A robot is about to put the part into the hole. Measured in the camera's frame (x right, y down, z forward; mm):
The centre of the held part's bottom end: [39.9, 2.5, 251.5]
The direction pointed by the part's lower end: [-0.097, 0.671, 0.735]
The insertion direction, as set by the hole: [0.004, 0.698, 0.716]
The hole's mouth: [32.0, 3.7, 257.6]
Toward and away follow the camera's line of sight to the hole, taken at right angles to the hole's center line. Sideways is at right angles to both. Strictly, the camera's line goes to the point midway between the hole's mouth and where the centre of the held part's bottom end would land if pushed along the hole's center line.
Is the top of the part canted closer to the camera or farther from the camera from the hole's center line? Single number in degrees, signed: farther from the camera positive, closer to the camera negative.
-0.7

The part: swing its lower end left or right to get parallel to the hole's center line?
Right

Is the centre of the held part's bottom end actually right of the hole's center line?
Yes

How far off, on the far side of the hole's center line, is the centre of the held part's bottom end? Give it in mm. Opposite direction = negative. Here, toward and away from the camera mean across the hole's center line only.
-2
